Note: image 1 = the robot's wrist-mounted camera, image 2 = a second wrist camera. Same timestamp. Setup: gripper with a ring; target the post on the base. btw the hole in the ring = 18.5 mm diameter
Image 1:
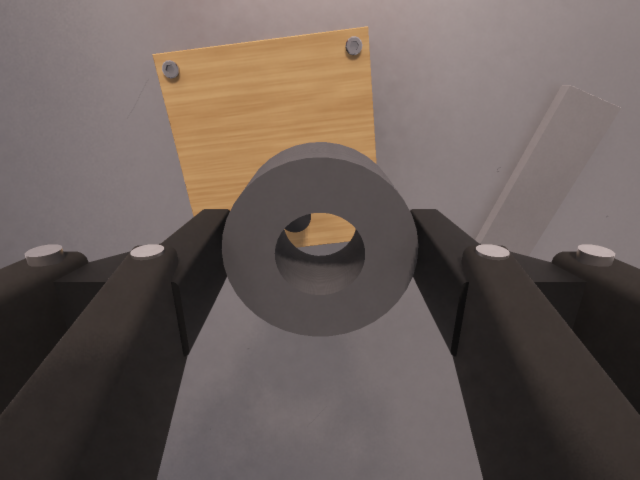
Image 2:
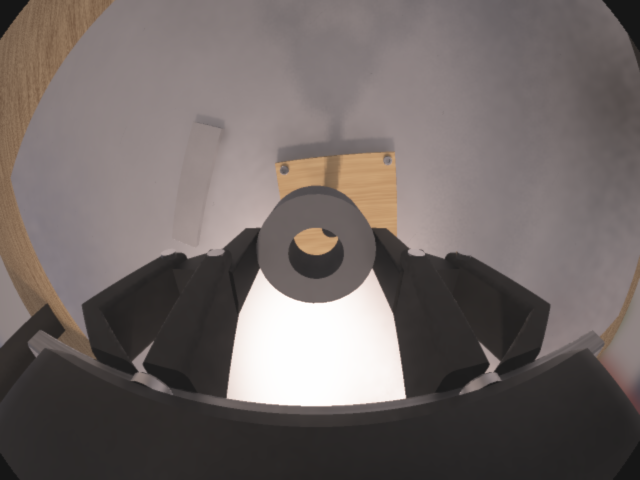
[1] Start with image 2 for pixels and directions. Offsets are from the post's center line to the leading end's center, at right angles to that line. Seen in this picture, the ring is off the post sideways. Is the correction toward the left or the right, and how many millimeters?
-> Toward the right, 6.7 mm
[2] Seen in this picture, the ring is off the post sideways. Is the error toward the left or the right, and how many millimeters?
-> Toward the left, 6.7 mm
